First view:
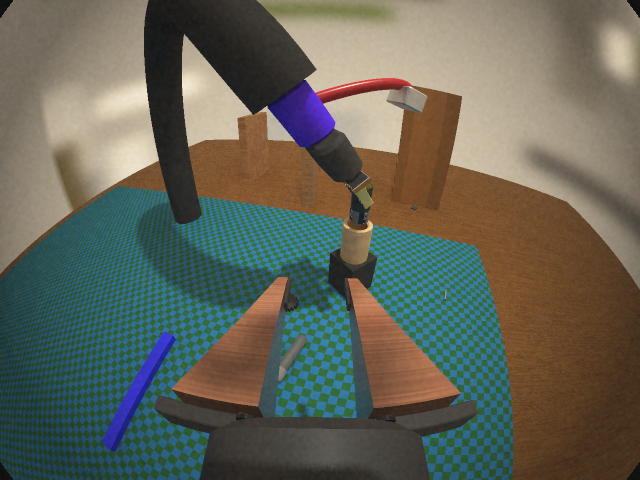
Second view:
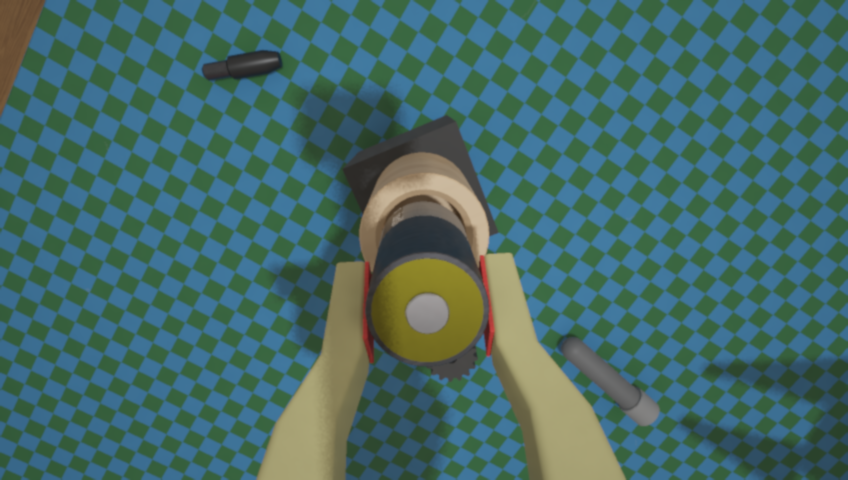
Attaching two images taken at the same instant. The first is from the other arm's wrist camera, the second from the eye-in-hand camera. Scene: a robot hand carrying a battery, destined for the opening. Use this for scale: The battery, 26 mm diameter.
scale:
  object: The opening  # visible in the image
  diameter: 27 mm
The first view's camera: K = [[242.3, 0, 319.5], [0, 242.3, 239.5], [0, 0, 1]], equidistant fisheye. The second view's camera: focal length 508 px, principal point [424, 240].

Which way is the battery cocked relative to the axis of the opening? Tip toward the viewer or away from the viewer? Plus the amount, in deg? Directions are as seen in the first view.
0°

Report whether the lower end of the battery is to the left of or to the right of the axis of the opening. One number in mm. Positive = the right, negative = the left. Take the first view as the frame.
0.0

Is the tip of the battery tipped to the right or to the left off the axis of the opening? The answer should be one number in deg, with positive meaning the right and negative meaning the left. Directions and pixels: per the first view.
0
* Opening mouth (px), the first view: [358, 223]
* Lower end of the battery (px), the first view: [358, 219]
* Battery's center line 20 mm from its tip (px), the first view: [360, 206]
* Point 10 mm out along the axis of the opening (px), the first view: [358, 217]
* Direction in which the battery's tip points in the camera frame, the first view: [-0.02, 0.81, 0.59]
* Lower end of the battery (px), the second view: [423, 243]
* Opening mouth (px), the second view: [424, 237]
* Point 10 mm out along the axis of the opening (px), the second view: [424, 247]
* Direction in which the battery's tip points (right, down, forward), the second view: [-0.02, -0.28, 0.96]
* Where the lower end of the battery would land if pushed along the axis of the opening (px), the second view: [423, 237]
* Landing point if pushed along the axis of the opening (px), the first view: [358, 223]

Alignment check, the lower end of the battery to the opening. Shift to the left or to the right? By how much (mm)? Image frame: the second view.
Right, 0.3 mm
